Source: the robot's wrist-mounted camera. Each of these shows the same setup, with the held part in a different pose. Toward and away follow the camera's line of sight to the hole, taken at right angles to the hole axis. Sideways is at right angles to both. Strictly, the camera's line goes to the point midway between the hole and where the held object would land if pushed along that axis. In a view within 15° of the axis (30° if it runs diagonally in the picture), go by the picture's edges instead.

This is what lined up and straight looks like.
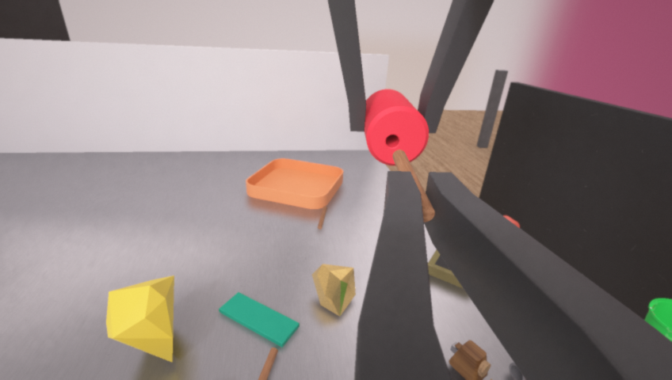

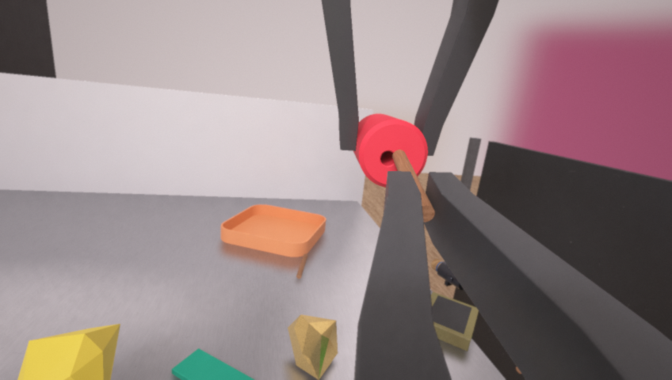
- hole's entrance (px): (388, 158)
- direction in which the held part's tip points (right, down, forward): [0.01, -0.45, 0.89]

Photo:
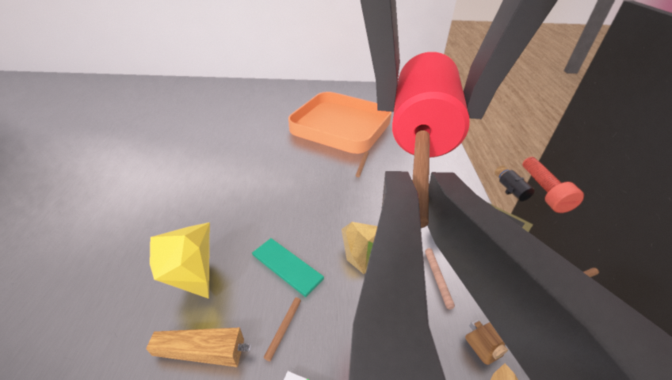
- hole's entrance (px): (422, 132)
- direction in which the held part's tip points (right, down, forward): [0.22, -0.65, 0.73]

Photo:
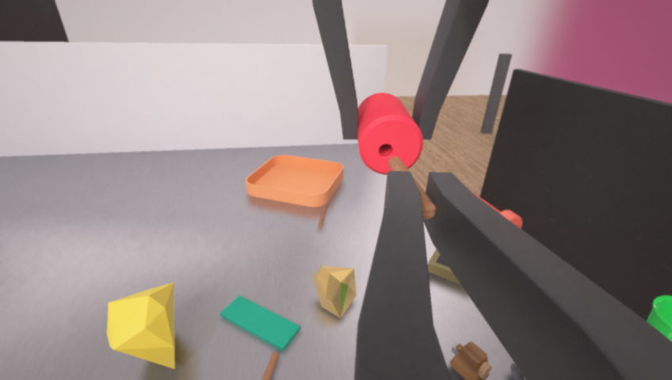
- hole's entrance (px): (385, 150)
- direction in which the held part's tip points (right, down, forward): [-0.02, -0.37, 0.93]
